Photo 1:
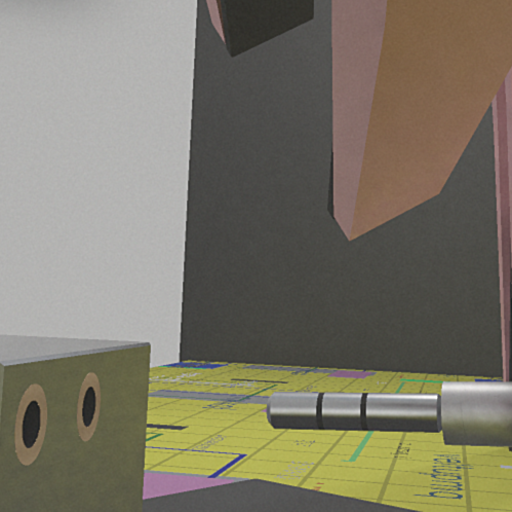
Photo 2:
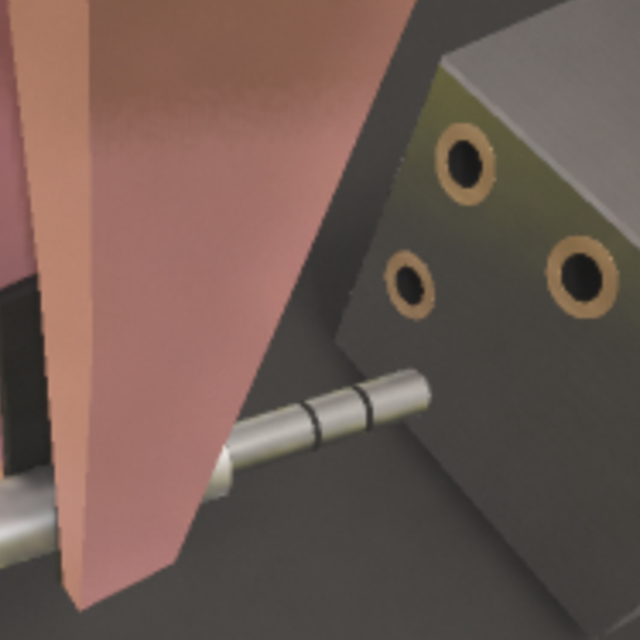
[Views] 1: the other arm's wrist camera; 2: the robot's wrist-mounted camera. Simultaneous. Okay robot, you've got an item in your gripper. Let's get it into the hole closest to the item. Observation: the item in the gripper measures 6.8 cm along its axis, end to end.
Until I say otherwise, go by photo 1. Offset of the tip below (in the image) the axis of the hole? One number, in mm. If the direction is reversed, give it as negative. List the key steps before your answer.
Tip at (270, 410), hole at (88, 406)
Gap along the axis ≈ 31.3 mm
Pushed straight in, it lands at (97, 399)
Its miss has a component of 7.5 px up in the image
Scale that way ≈ 5.8 px/mm
Offset = 7.5 / 5.8 = 1.3 mm
Answer: -1.3

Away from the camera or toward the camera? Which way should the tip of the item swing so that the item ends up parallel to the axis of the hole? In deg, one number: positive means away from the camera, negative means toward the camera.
-8

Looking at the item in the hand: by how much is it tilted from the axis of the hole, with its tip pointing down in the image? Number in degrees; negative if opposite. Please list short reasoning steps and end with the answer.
Tip at (270, 410)
30 mm back along its center line: (444, 413)
If it were straight, that would be at (445, 421)
The difference has a component of 7.5 px up in the image
At about 6.15 px/mm, that's 7.5 / 6.15 = 1.2 mm
Its rear end leans asin(1.2 / 30) = 2° that way, so its tip points down in the image
Answer: +2

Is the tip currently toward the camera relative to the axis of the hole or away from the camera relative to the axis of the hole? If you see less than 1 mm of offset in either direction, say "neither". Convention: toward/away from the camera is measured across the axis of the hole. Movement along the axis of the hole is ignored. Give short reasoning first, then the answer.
Photo 1: tip at (270, 410), hole at (88, 406)
Photo 2: tip at (419, 390), hole at (581, 277)
Let g be the gap along the axis, d the offset away from photo 1's camera, and s the offset downward in photo 1
s ≈ -1.3 mm
In photo 1 it looks 31.0 mm out along the axis: 0.95 g + 0.33 d = 31.0
In photo 2 it looks 3.7 mm across the axis (down is positive): 0.95 d + 0.32 s = 3.7
Solving: g = 31.1 mm, d = 4.3 mm
Answer: Away
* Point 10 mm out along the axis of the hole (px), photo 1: (144, 410)
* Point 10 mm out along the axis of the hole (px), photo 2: (523, 306)
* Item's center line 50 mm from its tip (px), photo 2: (64, 503)
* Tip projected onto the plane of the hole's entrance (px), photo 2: (607, 296)
